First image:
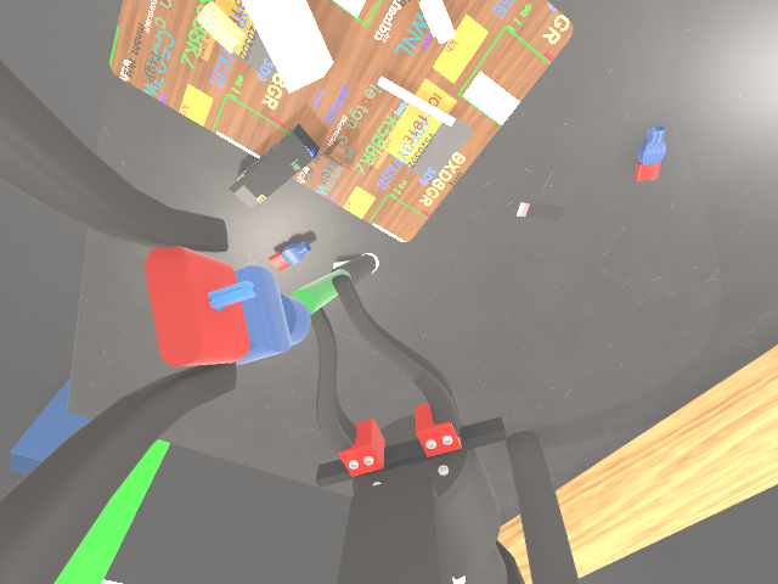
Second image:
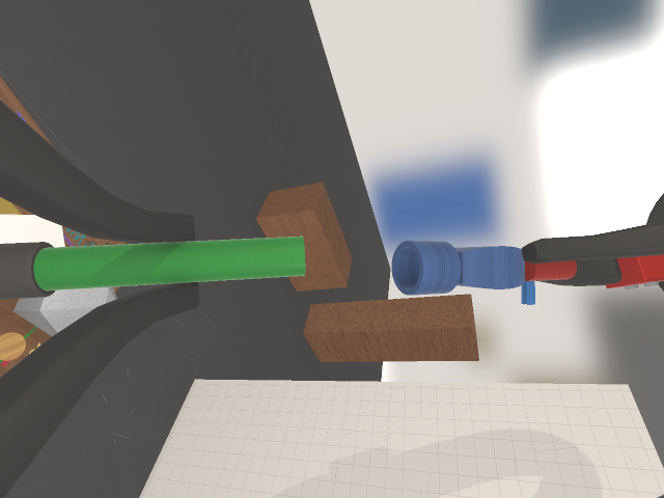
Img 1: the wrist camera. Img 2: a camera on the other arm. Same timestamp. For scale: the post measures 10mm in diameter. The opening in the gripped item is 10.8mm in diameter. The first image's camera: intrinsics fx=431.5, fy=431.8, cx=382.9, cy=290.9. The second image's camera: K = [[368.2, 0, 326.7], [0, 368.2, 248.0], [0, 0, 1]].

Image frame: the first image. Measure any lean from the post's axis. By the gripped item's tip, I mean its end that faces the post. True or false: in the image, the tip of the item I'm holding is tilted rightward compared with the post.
True
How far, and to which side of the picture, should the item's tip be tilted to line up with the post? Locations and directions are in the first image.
3° to the left
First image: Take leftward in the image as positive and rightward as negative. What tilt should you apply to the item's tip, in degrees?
3°
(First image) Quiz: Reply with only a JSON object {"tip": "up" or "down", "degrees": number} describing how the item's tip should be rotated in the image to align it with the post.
{"tip": "up", "degrees": 17}
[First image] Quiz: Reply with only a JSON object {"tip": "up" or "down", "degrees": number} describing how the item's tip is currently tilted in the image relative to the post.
{"tip": "down", "degrees": 17}
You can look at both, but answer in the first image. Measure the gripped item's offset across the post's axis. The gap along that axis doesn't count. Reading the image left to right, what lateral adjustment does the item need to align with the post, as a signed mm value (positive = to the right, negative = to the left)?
-4.6 mm
